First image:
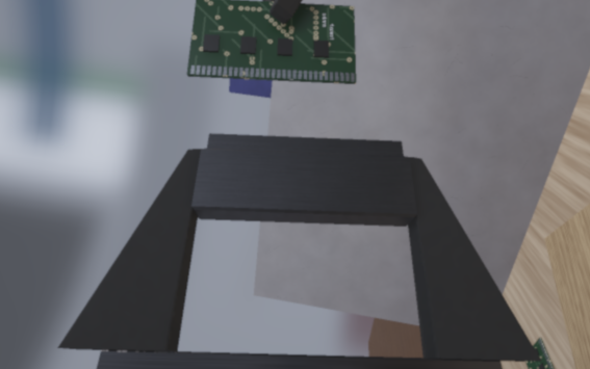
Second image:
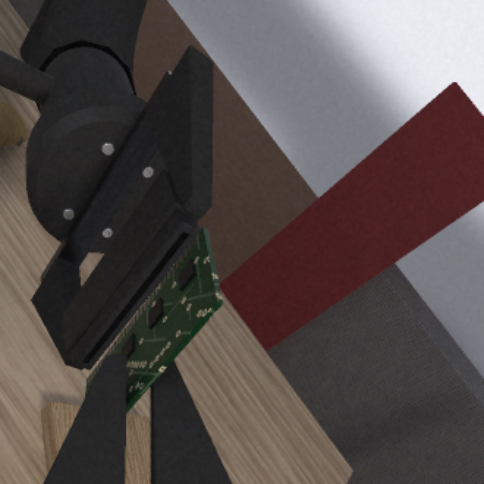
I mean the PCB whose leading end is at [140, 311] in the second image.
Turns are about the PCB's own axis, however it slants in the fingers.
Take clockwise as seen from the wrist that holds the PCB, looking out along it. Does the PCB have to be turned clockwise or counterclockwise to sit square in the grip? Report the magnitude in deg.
counterclockwise, 29.2°
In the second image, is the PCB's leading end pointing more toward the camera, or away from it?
away
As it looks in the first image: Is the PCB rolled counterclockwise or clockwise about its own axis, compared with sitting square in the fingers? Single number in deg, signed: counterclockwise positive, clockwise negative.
29.2
